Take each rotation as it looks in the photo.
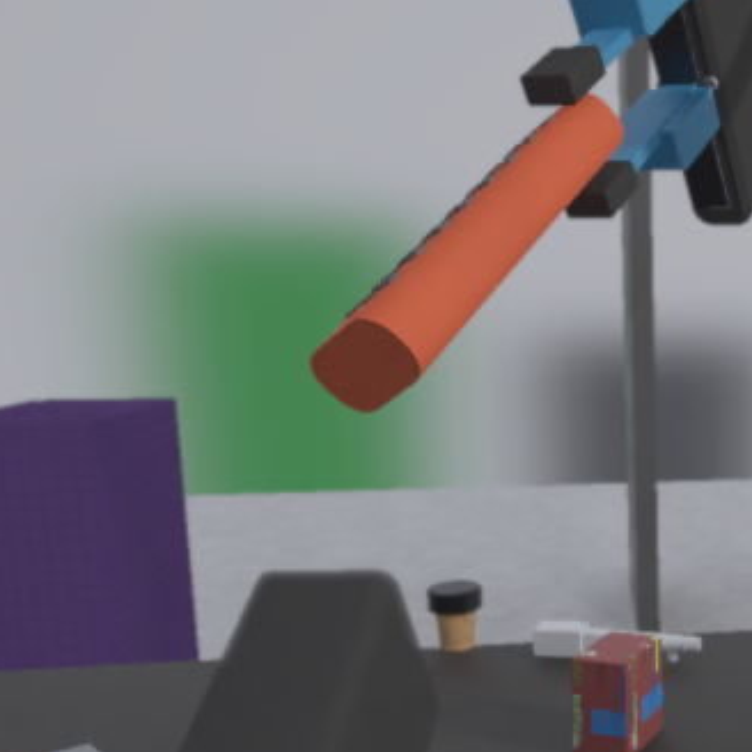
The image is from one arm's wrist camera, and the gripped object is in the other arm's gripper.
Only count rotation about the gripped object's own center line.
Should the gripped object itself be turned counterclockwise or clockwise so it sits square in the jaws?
Clockwise

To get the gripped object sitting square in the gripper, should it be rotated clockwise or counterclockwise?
Clockwise

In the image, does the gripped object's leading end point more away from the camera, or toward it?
Toward
